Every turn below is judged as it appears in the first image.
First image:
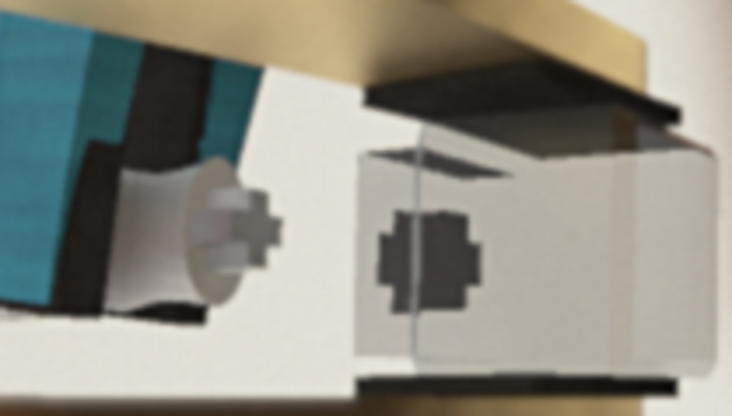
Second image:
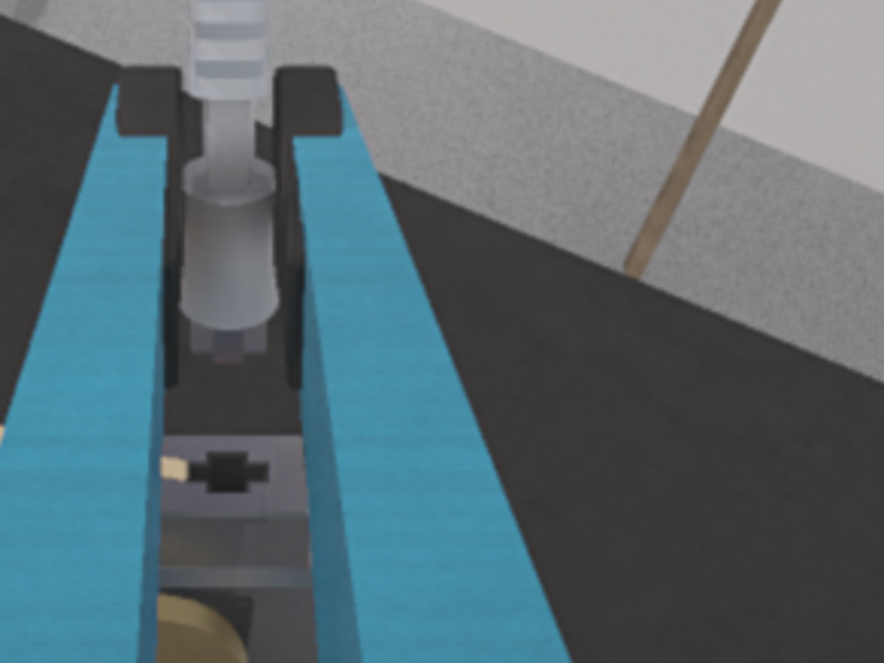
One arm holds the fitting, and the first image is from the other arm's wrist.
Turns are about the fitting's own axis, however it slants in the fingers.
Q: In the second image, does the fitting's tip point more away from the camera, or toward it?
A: away
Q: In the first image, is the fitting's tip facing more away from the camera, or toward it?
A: toward
